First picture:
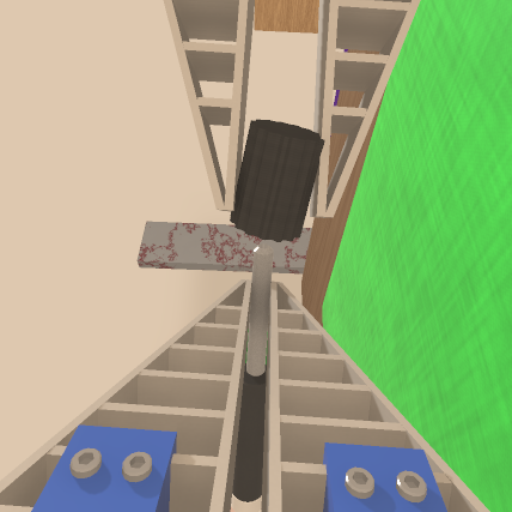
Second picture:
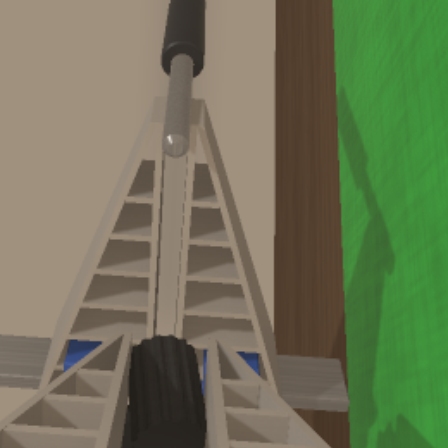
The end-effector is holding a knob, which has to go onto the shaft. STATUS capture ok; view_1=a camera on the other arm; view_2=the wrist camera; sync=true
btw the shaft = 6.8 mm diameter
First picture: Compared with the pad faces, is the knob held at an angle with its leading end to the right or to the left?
Left
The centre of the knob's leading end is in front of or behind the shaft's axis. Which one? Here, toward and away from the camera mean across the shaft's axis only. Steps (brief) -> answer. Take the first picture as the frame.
The first picture: leading end at [265, 224], shaft at [263, 246]
The second picture: leading end at [161, 358], shaft at [175, 149]
Let g be the gap along the axis, d the offset away from the first picture's camera, and s the offset to the right in the first picture
s ≈ 0.1 mm
In the first picture it looks 4.9 mm out along the axis: 0.91 g + 0.42 d = 4.9
In the second picture it looks 51.2 mm out along the axis: 0.54 g - 0.84 d - 0.02 s = 51.2
Solving: g = 25.8 mm, d = -44.3 mm
Final answer: In front
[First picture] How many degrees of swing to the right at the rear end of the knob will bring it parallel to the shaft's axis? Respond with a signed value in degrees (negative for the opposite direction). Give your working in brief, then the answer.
Leading end at [265, 224]
20 mm back along its center line: [285, 142]
If it were straight, that would be at [271, 141]
The difference has a component of 13.7 px to the right
At about 4.48 px/mm, that's 13.7 / 4.48 = 3.1 mm
Its rear end leans asin(3.1 / 20) = 9° that way, so its leading end points to the left
Final answer: -9
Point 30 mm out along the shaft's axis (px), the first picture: [269, 160]
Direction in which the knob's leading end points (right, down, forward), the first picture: [-0.22, 0.95, 0.23]
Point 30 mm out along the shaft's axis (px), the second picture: [168, 227]
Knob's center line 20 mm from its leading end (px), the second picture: [169, 432]
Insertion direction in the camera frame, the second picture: [0.05, -0.52, 0.85]
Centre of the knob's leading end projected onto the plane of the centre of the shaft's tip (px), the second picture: [167, 283]
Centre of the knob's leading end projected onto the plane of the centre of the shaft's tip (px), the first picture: [259, 323]
